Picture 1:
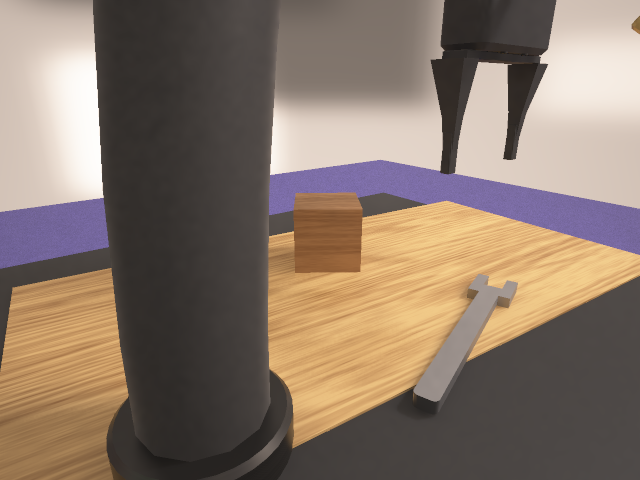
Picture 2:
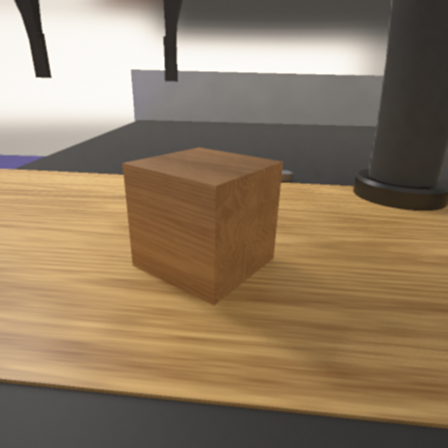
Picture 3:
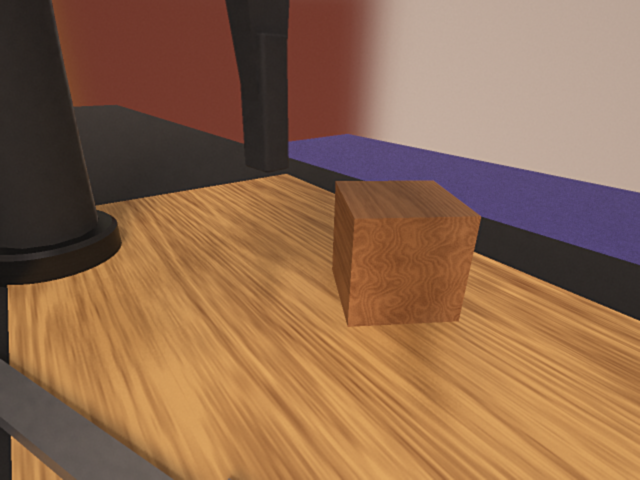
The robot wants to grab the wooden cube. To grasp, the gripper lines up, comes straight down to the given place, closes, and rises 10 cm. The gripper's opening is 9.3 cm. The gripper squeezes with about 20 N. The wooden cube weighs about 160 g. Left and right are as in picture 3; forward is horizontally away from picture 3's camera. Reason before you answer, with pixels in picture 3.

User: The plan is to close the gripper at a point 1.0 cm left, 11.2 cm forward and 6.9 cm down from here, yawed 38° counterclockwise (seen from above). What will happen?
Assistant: Open fingertips: (253, 255) and (427, 267)
Their height above the table: 3.6 cm
Way in: a finger hits the wooden cube at (454, 218).
Answer: A finger hits the wooden cube on the way in.
